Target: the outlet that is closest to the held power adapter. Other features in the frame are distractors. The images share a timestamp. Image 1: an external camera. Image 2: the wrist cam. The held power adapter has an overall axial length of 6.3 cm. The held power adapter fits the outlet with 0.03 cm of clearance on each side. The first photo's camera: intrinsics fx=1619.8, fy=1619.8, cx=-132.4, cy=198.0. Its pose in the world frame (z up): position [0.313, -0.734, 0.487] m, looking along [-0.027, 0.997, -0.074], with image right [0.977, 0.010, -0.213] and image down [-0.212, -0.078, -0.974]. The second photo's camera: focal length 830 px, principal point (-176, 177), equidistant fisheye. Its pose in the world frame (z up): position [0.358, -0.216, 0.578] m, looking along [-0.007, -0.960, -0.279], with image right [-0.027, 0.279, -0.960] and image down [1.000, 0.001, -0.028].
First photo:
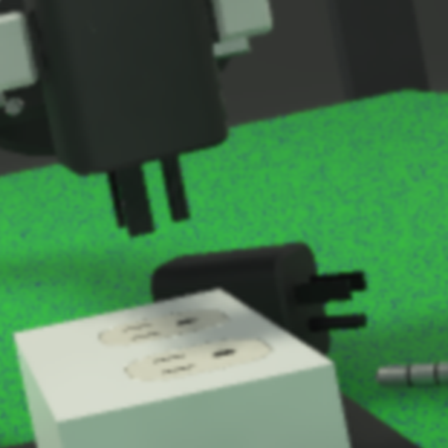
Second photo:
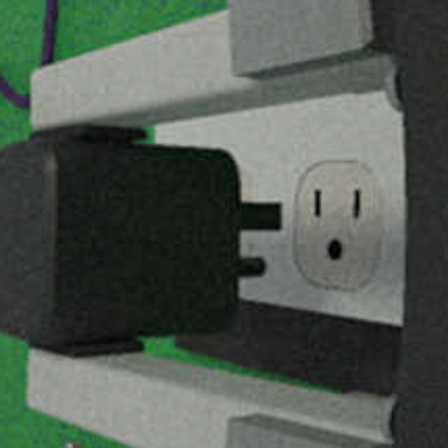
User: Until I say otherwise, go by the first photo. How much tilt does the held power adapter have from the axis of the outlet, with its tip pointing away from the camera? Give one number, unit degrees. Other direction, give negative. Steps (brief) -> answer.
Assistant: If it were straight, the held power adapter would be seen about 83° from end-on
It's seen about 78° from end-on
Its tail end leans 83 - 78 = 5° toward the camera, so its tip points away from the camera
Answer: 5
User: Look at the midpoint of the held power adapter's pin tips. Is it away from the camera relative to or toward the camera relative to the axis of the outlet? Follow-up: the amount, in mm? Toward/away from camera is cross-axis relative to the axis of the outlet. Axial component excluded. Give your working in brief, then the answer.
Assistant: The first photo: tip at (157, 225), outlet at (162, 327)
The second photo: tip at (262, 240), outlet at (336, 225)
Let g be the gap along the axis, d the offset away from the first photo's camera, and s the offset to the right in the first photo
s ≈ 3.6 mm
In the first photo it looks 23.8 mm out along the axis: 0.98 g + 0.19 d = 23.8
In the second photo it looks 17.3 mm out along the axis: 0.62 g - 0.77 d + 0.15 s = 17.3
Solving: g = 24.7 mm, d = -1.9 mm
Answer: toward, 1.9 mm
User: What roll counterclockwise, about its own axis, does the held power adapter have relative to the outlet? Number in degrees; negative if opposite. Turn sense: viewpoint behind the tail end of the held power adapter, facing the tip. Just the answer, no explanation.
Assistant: 3
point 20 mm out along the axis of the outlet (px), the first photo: (145, 246)
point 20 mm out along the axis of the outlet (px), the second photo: (283, 225)
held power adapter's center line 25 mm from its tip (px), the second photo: (174, 240)
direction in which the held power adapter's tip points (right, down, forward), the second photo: [0.98, 0.04, 0.19]
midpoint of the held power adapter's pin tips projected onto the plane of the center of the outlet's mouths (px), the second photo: (328, 238)
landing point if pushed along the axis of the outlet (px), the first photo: (177, 325)
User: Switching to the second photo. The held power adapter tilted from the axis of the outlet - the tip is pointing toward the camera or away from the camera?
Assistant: toward
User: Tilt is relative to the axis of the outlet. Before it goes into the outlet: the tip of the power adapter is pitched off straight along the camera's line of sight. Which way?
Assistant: Toward the lens
